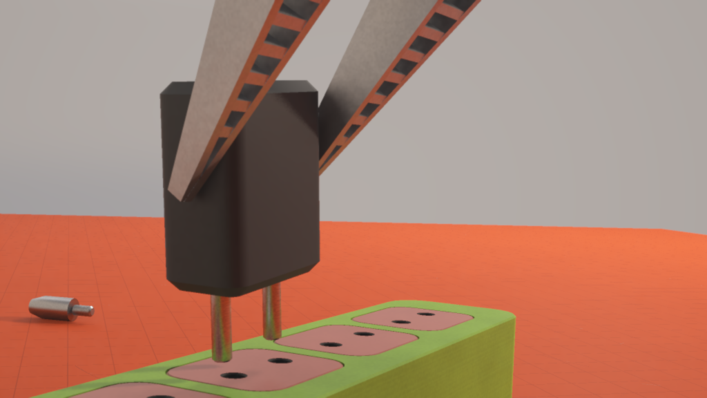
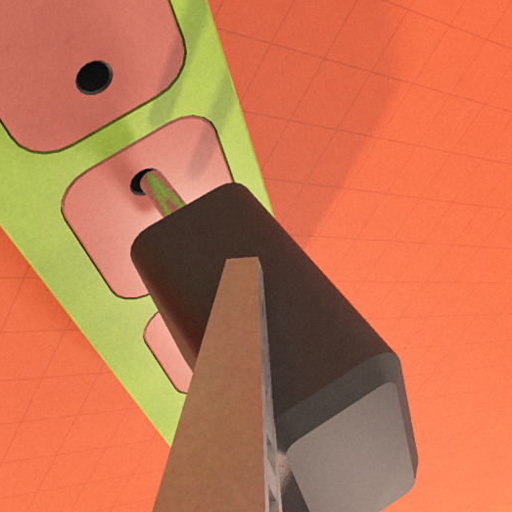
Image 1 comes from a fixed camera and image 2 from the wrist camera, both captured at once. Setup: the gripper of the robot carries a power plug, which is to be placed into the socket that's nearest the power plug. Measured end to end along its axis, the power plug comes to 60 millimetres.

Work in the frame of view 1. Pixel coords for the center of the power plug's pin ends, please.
(248,349)
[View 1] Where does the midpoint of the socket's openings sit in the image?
(258,367)
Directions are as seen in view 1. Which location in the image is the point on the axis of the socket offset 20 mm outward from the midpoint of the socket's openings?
(261,280)
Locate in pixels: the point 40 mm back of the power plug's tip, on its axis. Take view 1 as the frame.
(244,171)
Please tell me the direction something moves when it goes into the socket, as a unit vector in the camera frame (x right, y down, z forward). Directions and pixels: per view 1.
[-0.04, 1.00, 0.04]
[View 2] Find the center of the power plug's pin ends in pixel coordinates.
(168,217)
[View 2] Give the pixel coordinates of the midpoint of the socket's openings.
(161,214)
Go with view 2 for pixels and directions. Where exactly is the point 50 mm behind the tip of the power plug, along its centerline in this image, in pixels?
(317,417)
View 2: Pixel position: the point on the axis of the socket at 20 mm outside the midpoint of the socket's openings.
(213,286)
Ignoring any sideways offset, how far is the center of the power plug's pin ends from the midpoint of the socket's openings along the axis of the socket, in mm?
5 mm
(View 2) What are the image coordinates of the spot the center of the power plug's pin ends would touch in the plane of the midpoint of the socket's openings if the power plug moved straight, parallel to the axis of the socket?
(156,200)
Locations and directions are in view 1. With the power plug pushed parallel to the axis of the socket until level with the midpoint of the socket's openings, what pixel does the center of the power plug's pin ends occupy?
(247,370)
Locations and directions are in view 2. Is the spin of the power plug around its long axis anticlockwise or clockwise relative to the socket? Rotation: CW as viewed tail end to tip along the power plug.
Clockwise
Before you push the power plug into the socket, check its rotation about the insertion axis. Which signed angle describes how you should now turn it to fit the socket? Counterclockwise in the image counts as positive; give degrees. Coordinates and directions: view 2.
+2°
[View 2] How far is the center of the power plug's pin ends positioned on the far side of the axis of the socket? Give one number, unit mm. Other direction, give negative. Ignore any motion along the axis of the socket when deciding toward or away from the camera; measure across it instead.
-4
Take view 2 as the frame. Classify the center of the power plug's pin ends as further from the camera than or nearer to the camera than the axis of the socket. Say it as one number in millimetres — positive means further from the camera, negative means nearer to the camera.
-4
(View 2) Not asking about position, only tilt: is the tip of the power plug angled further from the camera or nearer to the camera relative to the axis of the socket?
Further
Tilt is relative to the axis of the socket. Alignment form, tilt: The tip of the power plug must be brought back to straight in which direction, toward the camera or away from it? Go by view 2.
The tip must be brought back 6° toward the camera.
